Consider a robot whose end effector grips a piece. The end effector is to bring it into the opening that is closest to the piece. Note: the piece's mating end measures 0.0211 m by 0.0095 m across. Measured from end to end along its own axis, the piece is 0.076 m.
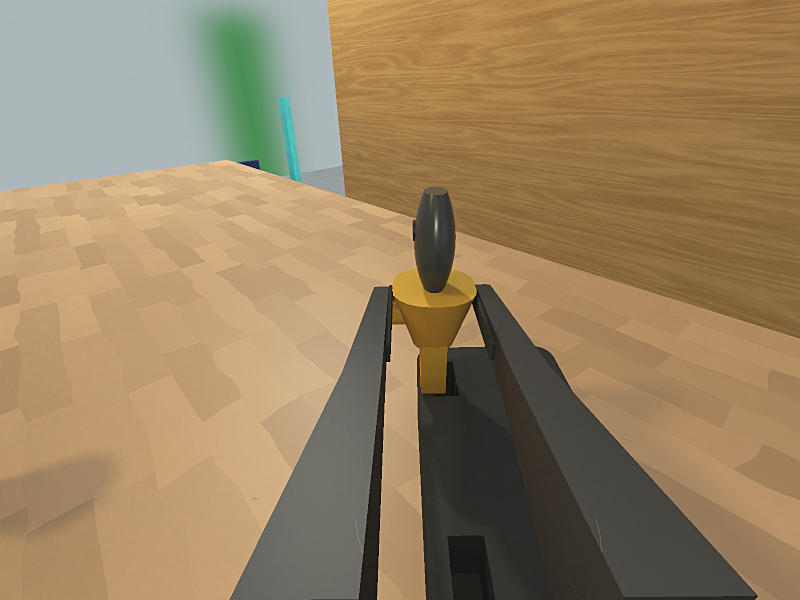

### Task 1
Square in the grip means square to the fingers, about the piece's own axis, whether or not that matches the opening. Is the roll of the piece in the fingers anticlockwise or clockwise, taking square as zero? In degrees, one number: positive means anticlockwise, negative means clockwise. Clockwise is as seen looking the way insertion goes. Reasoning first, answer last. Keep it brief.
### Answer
Across its tip, its midline runs from (420, 377) to (442, 376)
Square in the fingers, that would run from (420, 377) to (442, 376)
So it's rolled about 0°
So: 0

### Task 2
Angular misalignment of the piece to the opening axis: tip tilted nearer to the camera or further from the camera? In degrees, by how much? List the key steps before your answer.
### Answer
If it were straight, the piece would be seen about 50° from end-on
It's seen about 52° from end-on
Its rear end leans 52 - 50 = 2° further from the camera, so its tip points nearer to the camera
So: 2 deg nearer

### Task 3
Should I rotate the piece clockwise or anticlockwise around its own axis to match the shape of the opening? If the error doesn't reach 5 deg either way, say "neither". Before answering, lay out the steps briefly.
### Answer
Across its tip, its midline runs from (420, 377) to (442, 376)
Matched to the opening, that would run from (420, 377) to (442, 376)
So it's rolled about 0°
So: neither
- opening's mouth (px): (443, 378)
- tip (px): (431, 377)
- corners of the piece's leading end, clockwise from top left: (419, 362), (440, 362), (444, 393), (421, 393)
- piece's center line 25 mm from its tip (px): (432, 325)

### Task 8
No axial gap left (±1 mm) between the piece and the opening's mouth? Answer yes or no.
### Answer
yes
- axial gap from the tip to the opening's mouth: 0.5 mm
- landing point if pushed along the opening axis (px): (431, 377)
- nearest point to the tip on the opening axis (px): (443, 377)
